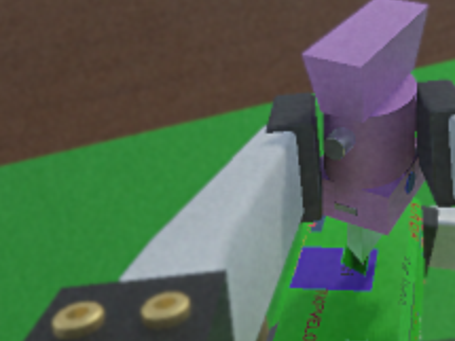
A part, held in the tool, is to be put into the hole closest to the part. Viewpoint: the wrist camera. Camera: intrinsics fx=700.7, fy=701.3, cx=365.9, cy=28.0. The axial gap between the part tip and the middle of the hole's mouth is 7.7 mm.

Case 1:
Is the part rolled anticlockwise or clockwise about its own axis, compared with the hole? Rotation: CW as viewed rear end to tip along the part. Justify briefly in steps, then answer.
Across its tip, its midline runs from (359, 232) to (379, 238)
Matched to the hole, that would run from (358, 234) to (380, 236)
So it's rolled about 18° clockwise
Final answer: clockwise
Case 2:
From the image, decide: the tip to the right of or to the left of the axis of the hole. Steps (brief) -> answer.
Tip at (369, 235), hole at (357, 245)
Gap along the axis ≈ 7.7 mm
Pushed straight in, it lands at (371, 261)
Its miss has a component of 12.2 px to the right
Scale that way ≈ 4.09 px/mm
Offset = 12.2 / 4.09 = 3.0 mm
Final answer: right
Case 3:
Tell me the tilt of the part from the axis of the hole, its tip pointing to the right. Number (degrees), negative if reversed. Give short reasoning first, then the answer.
Tip at (369, 235)
50 mm back along its center line: (370, 43)
If it were straight, that would be at (353, 42)
The difference has a component of 16.2 px to the right
At about 4.79 px/mm, that's 16.2 / 4.79 = 3.4 mm
Its rear end leans asin(3.4 / 50) = 4° that way, so its tip points to the left
Final answer: -4
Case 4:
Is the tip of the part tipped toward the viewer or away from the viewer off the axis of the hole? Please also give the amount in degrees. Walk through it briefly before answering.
If it were straight, the part would be seen about 51° from end-on
It's seen about 50° from end-on
Its rear end leans 51 - 50 = 1° toward the viewer, so its tip points away from the viewer
Final answer: away, 1°
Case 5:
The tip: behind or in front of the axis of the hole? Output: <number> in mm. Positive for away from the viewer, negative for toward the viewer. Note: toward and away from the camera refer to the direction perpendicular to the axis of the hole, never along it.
-6.1
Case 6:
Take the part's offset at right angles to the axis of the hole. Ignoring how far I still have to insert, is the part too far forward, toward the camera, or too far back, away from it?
It's too far forward.
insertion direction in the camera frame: [0.07, 0.92, 0.39]
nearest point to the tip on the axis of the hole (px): (355, 220)
